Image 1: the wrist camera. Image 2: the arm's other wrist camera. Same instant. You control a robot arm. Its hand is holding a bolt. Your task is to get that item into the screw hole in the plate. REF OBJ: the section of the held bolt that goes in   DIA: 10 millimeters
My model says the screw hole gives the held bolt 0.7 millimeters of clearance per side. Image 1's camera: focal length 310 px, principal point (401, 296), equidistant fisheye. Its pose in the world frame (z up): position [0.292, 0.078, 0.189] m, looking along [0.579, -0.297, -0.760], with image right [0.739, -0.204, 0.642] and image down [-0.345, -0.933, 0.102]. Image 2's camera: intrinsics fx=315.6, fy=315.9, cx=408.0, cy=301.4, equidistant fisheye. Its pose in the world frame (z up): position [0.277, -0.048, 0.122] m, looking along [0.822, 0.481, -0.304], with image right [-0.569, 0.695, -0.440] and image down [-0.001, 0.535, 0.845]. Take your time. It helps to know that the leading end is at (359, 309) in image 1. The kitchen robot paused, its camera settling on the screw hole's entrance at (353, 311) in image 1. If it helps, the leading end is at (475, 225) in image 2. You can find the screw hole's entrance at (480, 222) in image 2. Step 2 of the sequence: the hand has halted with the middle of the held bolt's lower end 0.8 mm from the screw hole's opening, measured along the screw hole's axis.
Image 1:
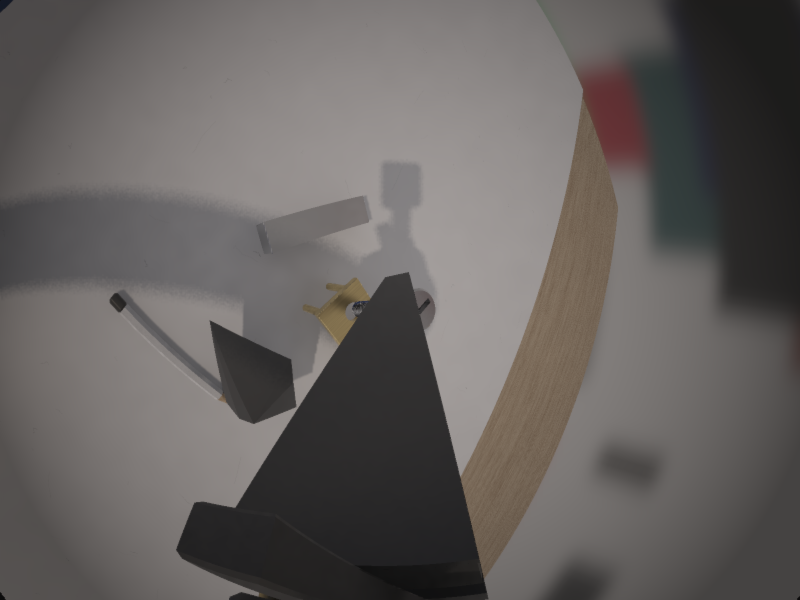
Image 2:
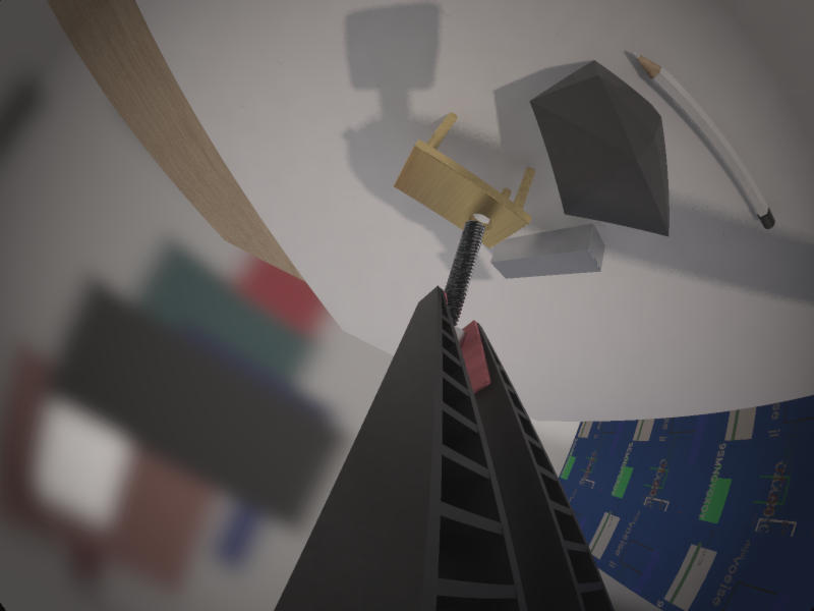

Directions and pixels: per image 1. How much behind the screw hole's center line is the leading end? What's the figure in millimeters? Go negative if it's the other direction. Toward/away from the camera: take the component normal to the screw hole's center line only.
2.6
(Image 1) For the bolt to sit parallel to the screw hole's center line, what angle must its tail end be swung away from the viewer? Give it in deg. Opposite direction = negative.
6
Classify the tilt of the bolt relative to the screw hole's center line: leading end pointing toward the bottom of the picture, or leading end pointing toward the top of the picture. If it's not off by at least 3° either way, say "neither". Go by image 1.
Down
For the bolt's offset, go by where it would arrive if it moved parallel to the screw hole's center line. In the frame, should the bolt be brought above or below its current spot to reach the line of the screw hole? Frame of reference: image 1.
Below
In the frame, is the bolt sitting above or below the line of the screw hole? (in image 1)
Above
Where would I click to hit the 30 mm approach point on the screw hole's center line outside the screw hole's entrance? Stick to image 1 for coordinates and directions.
(384, 320)
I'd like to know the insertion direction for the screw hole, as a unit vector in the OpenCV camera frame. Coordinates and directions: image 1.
[-0.64, -0.10, 0.76]
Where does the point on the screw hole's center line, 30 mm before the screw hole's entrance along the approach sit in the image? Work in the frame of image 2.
(456, 275)
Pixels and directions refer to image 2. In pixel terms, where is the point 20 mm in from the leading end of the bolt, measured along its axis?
(464, 263)
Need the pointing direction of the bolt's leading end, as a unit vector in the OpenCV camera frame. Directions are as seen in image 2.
[0.32, -0.92, 0.24]
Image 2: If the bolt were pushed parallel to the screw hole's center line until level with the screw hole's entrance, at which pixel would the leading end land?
(475, 224)
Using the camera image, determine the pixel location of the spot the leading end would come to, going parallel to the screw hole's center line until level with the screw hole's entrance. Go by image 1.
(358, 309)
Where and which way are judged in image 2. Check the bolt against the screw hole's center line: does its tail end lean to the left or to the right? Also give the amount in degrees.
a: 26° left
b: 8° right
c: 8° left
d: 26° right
b
